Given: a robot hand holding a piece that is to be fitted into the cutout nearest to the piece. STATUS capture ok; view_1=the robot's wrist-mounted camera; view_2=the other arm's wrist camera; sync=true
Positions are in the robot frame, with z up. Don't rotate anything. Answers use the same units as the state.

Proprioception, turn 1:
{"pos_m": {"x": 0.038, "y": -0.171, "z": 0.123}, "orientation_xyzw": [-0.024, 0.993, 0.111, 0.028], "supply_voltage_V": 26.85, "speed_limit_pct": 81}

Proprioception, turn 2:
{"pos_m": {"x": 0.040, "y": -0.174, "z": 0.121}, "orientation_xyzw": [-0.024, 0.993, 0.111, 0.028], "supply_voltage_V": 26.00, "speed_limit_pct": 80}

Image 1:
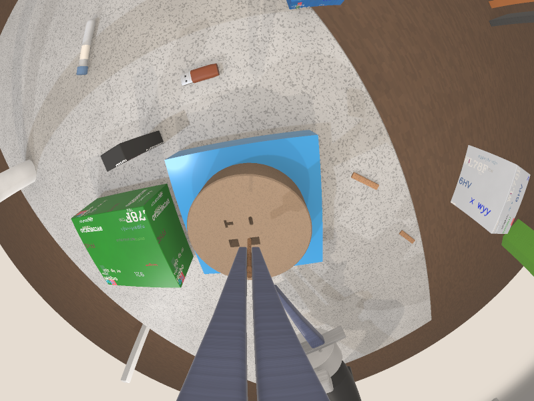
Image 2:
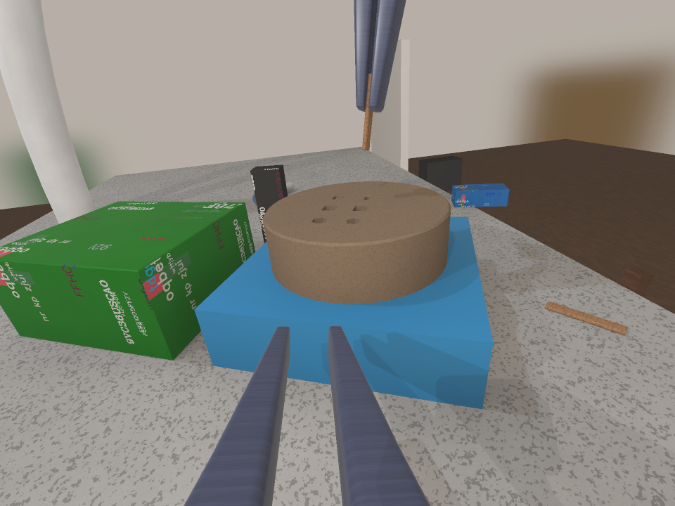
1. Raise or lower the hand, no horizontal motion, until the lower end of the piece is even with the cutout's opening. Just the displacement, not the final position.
{"x": 0.000, "y": 0.000, "z": -0.029}
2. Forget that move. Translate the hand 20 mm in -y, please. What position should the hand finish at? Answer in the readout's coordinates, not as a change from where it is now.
{"x": 0.040, "y": -0.194, "z": 0.121}
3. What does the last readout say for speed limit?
80%
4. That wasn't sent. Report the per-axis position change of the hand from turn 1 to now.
{"x": 0.002, "y": -0.003, "z": -0.002}
